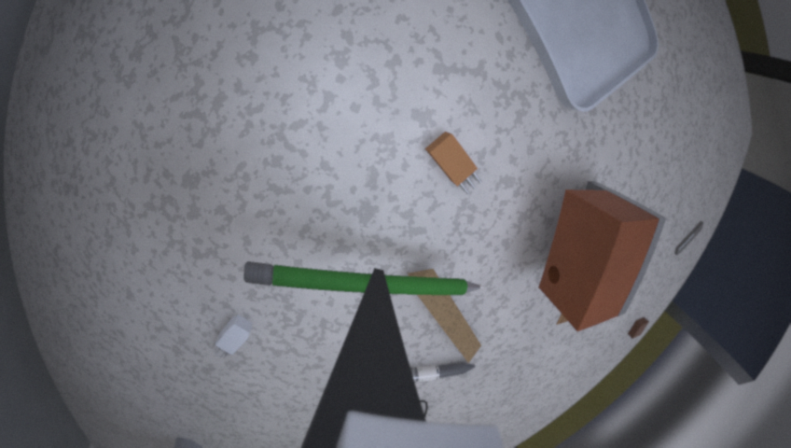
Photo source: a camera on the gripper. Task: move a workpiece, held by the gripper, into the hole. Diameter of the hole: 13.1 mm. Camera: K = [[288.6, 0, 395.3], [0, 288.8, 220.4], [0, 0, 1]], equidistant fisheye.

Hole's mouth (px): [553, 274]
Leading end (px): [484, 287]
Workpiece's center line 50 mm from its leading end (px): [415, 285]
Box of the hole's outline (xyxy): [548, 265, 559, 283]
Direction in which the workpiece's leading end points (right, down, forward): [0.91, 0.13, 0.39]
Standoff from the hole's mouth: 55 mm
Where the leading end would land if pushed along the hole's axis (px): [549, 276]
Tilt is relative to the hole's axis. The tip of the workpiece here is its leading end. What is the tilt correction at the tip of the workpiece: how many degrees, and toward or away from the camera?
15° toward the camera
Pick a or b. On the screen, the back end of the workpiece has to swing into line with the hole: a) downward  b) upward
a
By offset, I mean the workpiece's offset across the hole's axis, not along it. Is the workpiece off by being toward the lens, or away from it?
Away from the lens, 4 mm.
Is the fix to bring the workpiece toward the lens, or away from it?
Toward the lens, 4 mm.
